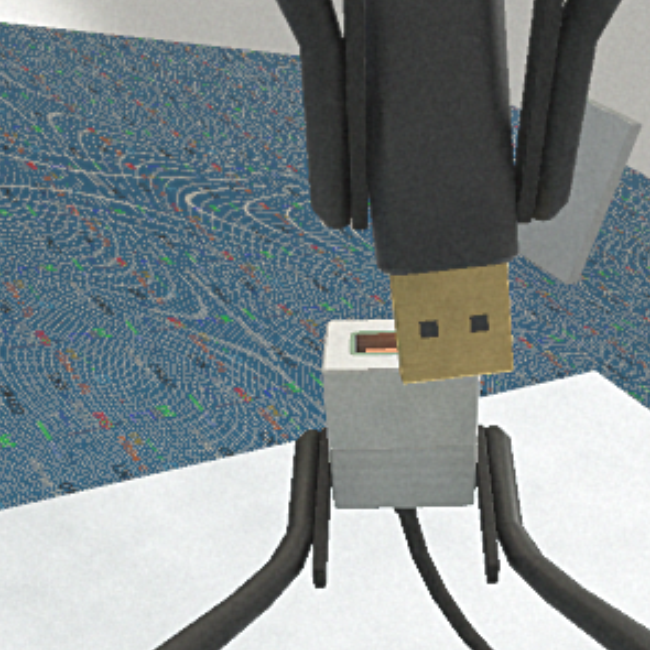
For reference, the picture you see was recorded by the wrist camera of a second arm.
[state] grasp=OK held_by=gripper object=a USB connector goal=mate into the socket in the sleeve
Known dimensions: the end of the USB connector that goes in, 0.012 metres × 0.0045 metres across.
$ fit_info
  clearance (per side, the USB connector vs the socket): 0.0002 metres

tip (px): x=455, y=372
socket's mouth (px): x=400, y=342
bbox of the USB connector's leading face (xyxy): [399, 360, 514, 385]
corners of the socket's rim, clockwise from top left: x=355, y=334, x=445, y=331, x=447, y=351, x=354, y=353
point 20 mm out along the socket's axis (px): x=397, y=203
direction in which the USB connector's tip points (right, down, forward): [0.10, 0.94, 0.32]
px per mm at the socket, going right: 7.3
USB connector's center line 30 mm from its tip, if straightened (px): x=461, y=88
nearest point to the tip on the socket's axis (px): x=398, y=276
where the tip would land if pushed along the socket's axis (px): x=454, y=445

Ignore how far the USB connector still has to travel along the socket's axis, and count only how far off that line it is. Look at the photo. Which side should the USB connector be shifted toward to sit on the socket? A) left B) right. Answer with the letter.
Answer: A

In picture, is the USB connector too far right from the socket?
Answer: Yes

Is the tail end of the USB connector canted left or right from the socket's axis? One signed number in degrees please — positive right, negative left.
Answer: -5

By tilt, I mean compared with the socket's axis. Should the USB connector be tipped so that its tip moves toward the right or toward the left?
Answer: Its tip should move toward the left.

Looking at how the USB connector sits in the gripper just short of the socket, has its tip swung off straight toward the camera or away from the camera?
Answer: Its tip has swung 17° toward the camera.

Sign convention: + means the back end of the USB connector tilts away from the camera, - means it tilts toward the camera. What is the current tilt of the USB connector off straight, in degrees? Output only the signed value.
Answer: +17

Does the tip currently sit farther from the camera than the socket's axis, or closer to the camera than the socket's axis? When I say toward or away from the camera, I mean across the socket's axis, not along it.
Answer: closer

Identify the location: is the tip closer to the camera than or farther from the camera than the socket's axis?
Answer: closer
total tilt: 17°
